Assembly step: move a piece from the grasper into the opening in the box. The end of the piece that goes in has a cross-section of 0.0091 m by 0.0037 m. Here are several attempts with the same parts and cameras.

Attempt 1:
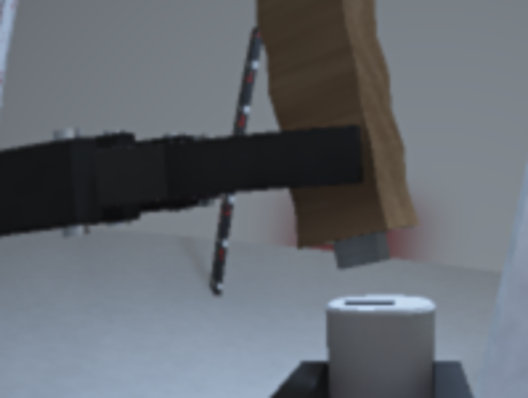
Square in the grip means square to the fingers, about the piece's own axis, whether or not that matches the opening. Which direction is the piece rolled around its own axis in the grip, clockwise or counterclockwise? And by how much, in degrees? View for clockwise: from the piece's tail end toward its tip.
clockwise, 20°
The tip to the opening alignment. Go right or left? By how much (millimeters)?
right, 0.8 mm
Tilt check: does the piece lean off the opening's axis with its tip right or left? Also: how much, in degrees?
right, 10°

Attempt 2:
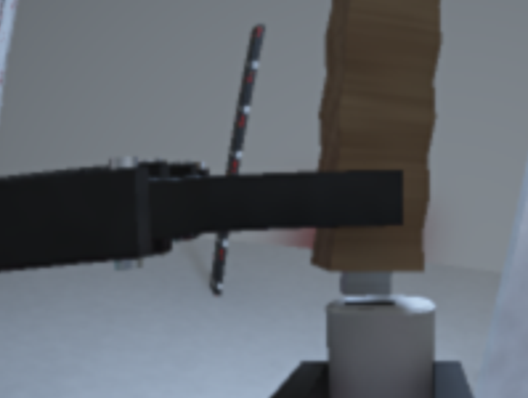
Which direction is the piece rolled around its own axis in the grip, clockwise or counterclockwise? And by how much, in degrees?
counterclockwise, 19°
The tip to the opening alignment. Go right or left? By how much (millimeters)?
right, 0.8 mm
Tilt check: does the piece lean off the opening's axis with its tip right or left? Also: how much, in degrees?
left, 4°

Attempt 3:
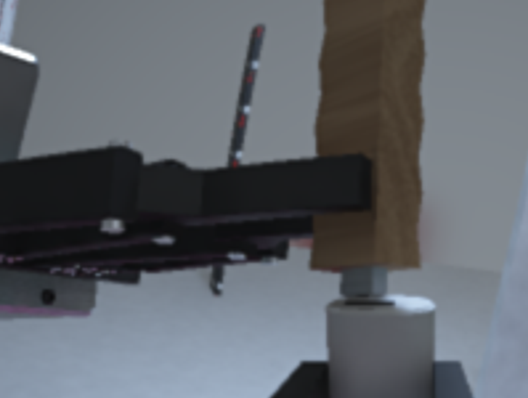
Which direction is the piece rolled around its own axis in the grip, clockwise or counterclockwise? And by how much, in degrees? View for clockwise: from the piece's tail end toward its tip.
clockwise, 23°
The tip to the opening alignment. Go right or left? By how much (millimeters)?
right, 1.2 mm
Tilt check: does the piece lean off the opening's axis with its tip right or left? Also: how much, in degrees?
left, 2°
